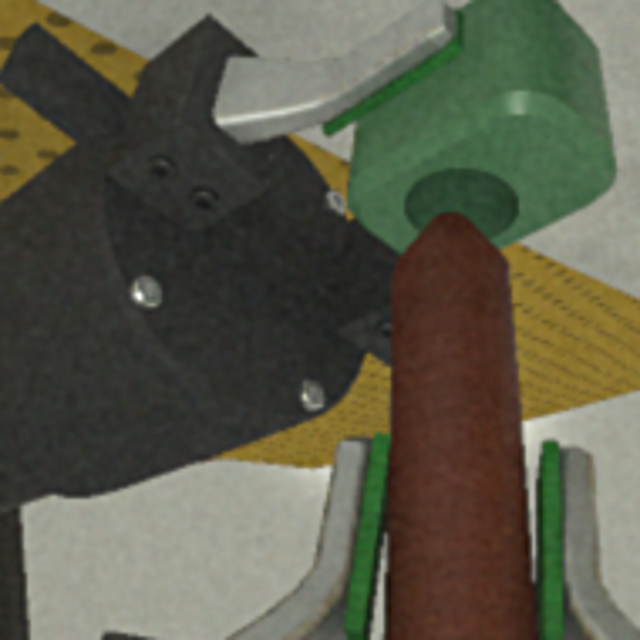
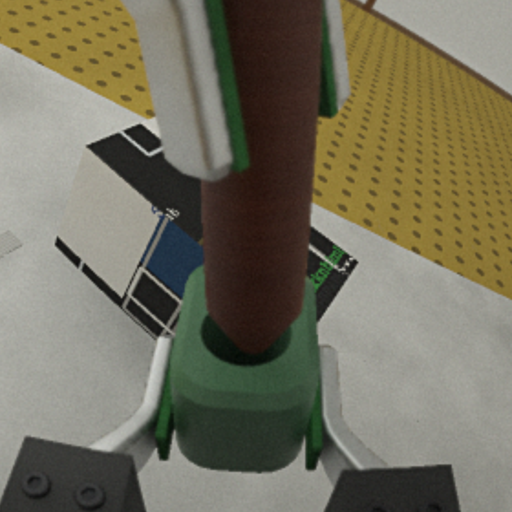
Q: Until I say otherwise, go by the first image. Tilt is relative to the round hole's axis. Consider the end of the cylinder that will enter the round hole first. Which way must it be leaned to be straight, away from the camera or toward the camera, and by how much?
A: Toward the camera, 4°
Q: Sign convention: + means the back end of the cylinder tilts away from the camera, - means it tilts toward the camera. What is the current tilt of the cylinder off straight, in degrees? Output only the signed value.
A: -4
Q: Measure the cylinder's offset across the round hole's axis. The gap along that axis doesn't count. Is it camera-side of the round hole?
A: No.
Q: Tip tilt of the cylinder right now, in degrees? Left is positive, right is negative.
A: +2°
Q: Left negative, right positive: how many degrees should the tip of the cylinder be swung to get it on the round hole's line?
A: 2°
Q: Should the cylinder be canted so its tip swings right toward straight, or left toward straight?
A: Right
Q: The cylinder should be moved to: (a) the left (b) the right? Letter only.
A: b
